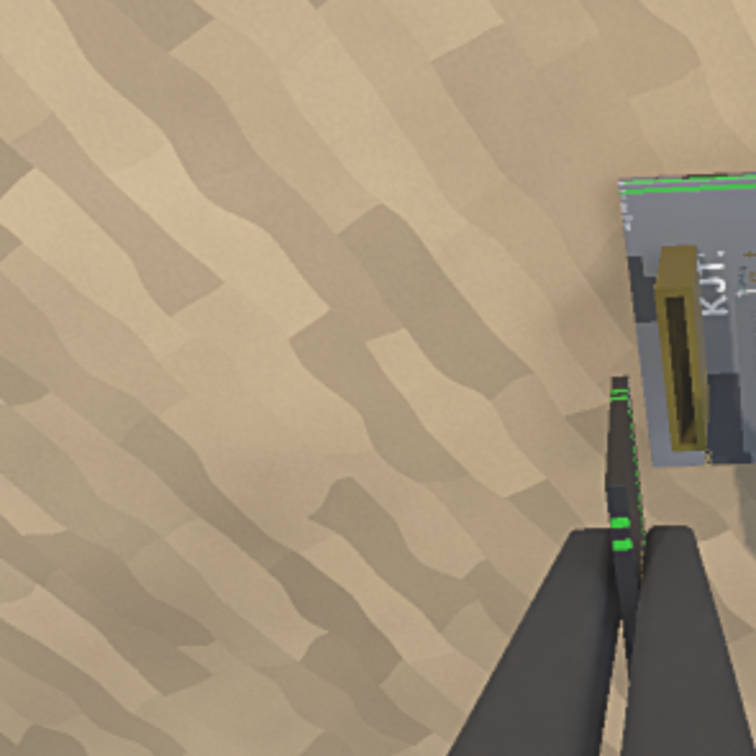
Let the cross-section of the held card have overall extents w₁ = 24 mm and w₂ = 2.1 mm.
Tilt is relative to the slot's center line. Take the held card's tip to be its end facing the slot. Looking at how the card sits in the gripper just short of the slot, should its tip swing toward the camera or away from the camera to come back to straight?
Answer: Its tip should swing 13° toward the camera.
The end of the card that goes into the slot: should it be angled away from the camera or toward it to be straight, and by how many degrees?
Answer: Toward the camera, 13°
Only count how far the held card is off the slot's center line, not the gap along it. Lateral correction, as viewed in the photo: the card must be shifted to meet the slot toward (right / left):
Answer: Right
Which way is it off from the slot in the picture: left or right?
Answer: Left
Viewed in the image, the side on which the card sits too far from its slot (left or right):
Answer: Left
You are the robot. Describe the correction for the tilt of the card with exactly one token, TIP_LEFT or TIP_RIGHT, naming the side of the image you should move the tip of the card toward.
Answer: TIP_RIGHT
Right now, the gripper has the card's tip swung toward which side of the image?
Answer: Left
